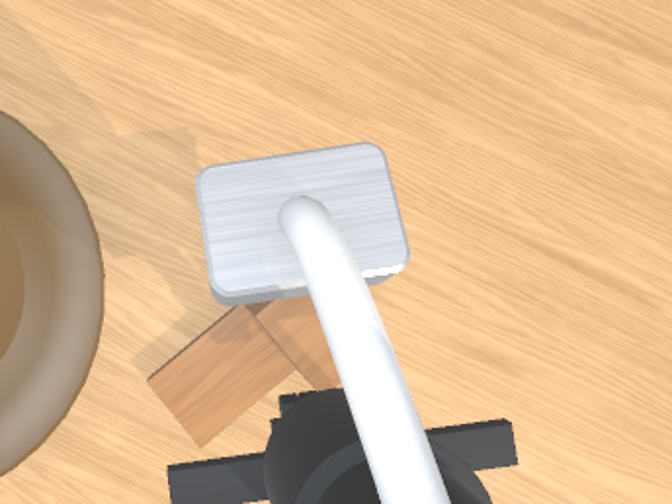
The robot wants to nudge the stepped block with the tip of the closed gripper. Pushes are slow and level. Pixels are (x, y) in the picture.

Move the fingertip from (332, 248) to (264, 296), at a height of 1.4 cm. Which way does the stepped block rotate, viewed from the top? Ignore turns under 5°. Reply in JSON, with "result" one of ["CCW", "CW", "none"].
{"result": "CCW"}
